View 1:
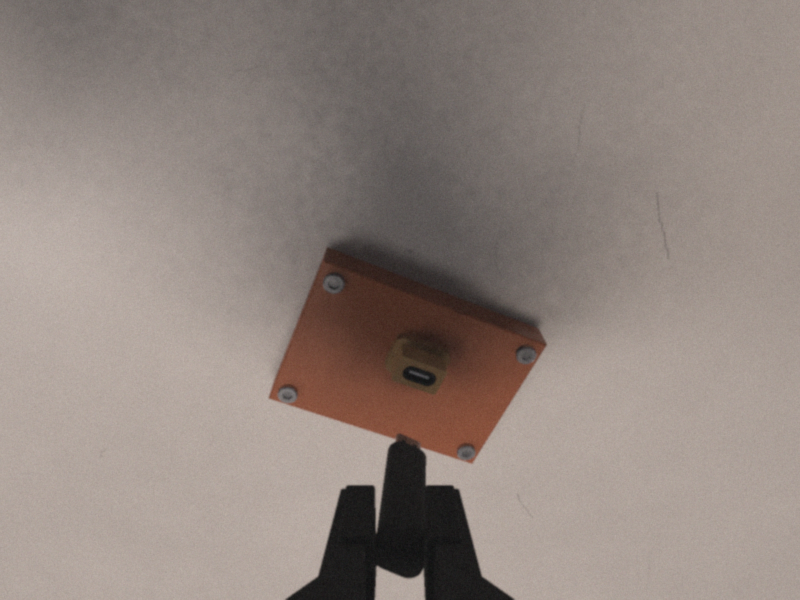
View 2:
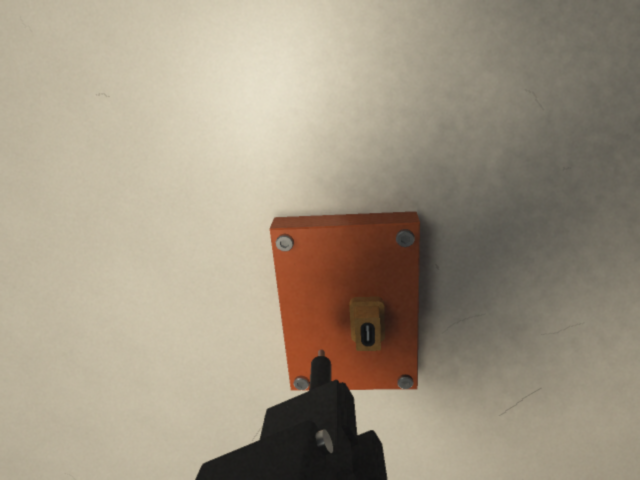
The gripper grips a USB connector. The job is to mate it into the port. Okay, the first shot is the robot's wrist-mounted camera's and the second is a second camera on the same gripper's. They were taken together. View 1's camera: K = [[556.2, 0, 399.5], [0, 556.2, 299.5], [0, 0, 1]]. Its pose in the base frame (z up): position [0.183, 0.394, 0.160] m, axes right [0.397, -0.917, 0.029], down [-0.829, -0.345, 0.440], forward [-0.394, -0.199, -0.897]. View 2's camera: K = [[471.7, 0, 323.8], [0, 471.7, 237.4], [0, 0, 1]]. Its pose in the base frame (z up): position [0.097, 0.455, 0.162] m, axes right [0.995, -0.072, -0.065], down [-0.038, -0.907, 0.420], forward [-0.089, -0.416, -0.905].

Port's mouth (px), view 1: (419, 376)
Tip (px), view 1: (408, 440)
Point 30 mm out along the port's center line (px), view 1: (426, 439)
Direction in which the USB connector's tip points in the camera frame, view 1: [0.06, -0.34, 0.94]
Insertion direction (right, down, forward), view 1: [-0.03, -0.44, 0.90]
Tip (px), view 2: (321, 358)
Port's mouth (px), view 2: (367, 334)
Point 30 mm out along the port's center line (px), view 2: (369, 390)
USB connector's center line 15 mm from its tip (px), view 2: (320, 383)
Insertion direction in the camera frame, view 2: [0.06, -0.42, 0.91]
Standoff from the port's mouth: 9.8 mm
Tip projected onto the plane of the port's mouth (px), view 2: (323, 342)
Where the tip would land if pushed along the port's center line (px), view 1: (406, 420)
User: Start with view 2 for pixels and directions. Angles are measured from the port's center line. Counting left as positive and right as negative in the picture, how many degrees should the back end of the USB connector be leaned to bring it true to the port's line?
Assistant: 3°
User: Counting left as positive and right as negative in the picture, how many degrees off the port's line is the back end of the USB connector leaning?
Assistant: -3°
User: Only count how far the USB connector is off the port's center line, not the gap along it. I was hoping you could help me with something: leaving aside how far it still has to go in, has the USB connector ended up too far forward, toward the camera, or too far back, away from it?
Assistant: back
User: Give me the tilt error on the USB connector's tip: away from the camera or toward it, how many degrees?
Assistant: Away from the camera, 7°
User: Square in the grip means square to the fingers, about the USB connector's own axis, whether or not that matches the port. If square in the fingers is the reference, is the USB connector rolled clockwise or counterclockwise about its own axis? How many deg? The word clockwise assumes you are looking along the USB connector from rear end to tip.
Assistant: Clockwise, 25°
